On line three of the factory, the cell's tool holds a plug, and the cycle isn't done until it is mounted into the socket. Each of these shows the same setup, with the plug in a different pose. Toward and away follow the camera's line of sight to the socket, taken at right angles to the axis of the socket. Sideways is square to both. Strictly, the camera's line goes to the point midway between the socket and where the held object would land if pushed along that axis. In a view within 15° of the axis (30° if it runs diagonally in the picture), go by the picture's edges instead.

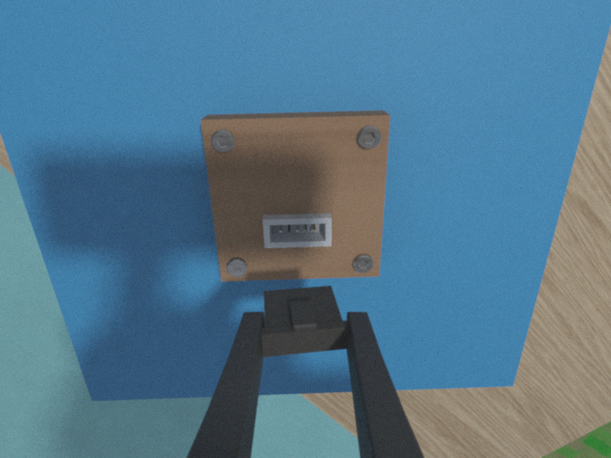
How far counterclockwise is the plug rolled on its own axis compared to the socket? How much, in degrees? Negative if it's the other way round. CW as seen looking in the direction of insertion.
0
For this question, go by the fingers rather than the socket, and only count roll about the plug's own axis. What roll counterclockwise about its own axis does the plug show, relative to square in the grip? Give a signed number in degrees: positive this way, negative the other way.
1
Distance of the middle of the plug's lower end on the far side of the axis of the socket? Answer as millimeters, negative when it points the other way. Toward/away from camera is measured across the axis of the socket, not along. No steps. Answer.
3.5
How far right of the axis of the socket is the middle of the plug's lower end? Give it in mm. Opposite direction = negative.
-0.2
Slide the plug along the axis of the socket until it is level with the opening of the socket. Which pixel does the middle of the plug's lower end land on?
(297,244)
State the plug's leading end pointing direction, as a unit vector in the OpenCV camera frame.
[-0.12, -0.41, 0.90]

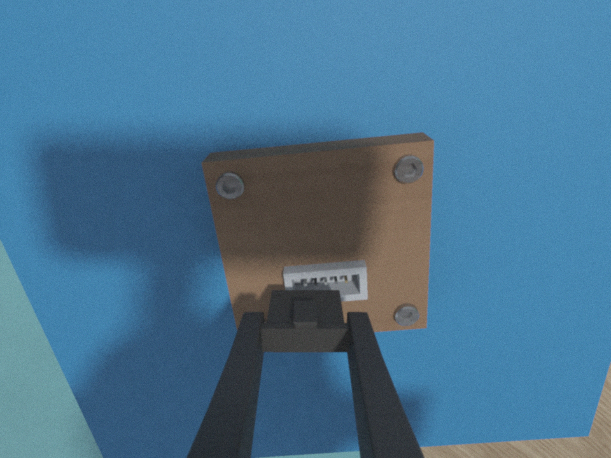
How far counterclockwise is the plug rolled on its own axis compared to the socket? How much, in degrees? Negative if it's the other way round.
-6
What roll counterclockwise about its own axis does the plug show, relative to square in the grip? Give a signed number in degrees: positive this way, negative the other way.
0
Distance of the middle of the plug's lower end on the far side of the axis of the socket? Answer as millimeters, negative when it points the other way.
0.5
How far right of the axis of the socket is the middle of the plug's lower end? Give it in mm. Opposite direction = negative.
-5.0
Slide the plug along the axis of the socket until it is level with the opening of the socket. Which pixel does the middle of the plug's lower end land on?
(305,289)
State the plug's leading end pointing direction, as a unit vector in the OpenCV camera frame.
[0.00, -0.36, 0.93]

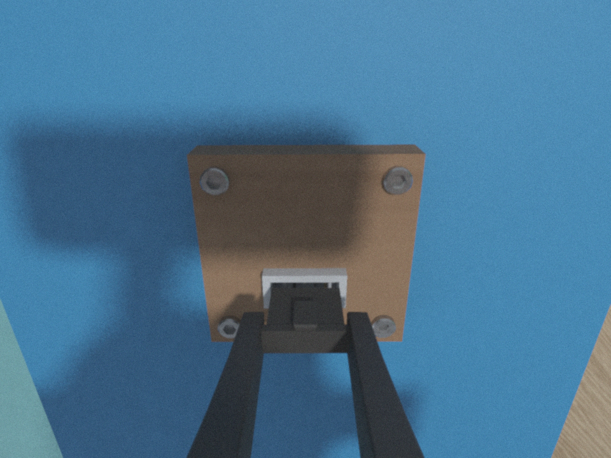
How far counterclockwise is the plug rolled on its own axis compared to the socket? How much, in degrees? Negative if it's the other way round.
0
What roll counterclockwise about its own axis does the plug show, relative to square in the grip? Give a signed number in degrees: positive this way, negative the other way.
0
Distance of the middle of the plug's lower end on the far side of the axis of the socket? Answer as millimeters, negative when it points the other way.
-0.1
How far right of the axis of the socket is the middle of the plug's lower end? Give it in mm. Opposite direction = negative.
0.2
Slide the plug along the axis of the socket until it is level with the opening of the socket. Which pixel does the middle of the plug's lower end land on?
(305,292)
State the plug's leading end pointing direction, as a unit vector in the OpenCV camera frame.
[0.00, -0.42, 0.91]

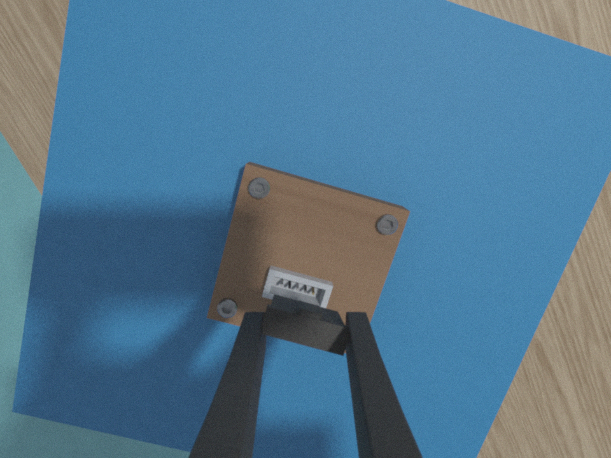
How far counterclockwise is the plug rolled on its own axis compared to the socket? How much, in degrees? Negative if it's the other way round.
0
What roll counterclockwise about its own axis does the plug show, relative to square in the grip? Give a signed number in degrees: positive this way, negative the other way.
-16
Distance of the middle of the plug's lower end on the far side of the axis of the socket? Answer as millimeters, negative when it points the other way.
-5.2
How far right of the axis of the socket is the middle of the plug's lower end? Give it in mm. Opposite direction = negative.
1.4
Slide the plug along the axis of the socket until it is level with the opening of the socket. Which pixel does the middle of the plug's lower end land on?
(302,275)
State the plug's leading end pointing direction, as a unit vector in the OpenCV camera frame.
[-0.04, -0.02, 1.00]

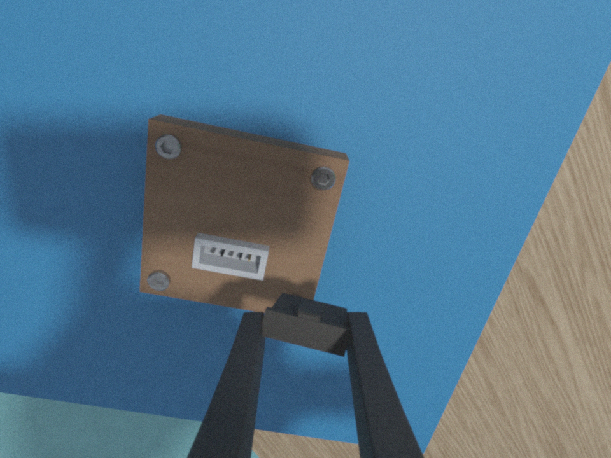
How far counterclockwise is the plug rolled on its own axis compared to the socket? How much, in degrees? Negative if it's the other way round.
1
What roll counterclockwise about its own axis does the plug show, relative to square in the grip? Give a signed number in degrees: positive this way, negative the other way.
-12
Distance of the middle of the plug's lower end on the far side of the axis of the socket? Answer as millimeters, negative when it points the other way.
0.4
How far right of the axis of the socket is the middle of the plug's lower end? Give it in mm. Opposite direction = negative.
22.3
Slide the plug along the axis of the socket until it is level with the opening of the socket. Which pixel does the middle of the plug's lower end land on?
(311,273)
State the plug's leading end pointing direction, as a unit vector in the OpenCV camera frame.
[0.11, -0.08, 0.99]

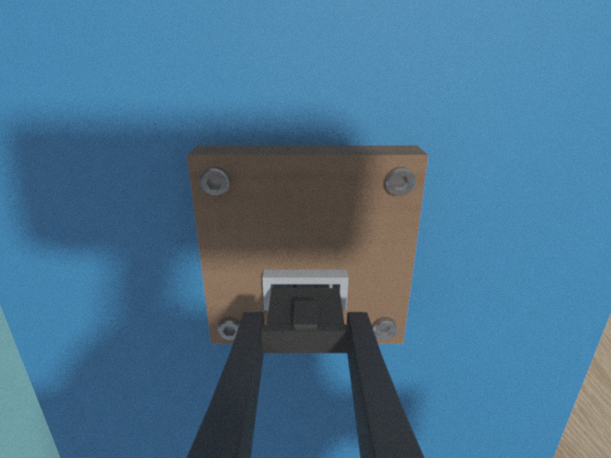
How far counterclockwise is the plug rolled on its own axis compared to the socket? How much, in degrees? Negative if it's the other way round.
0
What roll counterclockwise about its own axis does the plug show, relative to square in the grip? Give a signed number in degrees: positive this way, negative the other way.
0
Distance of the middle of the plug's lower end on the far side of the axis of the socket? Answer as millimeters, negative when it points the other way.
0.0
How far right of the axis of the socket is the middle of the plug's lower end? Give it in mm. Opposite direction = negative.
0.0
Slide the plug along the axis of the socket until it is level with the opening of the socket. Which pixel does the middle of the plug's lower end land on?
(305,294)
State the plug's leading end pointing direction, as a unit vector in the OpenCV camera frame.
[0.00, -0.42, 0.91]

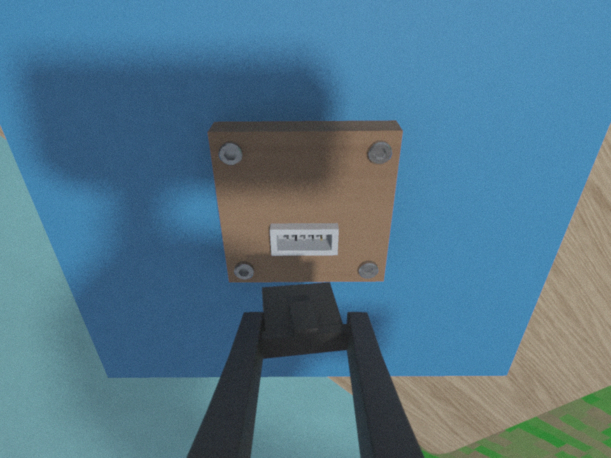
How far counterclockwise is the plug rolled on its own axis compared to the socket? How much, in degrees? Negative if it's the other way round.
-2
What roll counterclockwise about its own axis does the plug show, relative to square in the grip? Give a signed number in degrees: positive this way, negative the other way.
-1
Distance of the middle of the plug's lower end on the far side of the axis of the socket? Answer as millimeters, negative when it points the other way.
-4.2
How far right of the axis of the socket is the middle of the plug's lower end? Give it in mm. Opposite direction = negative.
-2.0
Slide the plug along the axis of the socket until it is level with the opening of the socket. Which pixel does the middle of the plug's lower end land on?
(297,230)
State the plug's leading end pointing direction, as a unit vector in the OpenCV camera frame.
[-0.15, -0.53, 0.84]

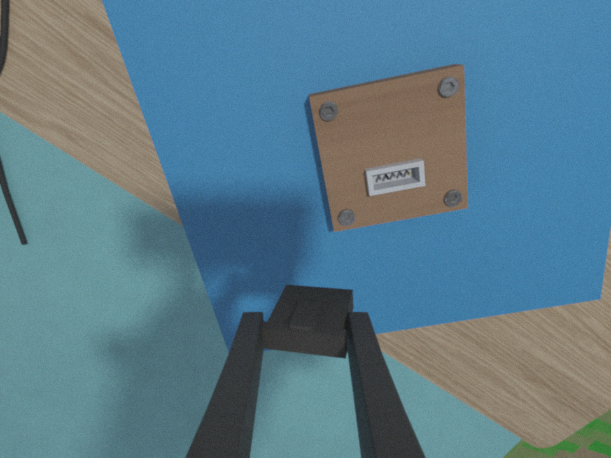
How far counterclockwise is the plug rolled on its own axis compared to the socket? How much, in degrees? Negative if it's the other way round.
-6
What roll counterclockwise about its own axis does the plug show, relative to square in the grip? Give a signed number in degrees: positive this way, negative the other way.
5
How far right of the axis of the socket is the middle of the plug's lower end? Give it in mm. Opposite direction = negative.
-30.0
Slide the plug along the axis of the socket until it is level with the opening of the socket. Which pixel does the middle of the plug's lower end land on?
(314,206)
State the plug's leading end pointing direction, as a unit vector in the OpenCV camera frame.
[0.25, -0.46, 0.85]
